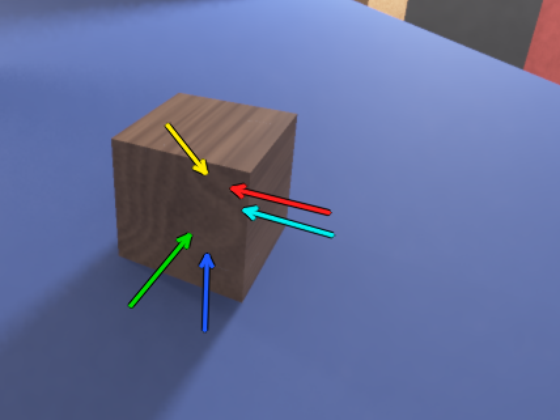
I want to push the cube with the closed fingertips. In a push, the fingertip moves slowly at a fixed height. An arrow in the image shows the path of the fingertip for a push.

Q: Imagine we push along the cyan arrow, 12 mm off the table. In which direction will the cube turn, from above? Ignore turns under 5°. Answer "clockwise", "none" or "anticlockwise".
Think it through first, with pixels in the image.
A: The push goes from (332, 235) to (244, 210).
In the image, it goes mostly left.
The center of mass is at (206, 185). Projected to the push's height, it's at (206, 218).
The push's line passes above the center of mass.
Pushing left, above the center of mass, turns it counterclockwise.
Answer: anticlockwise
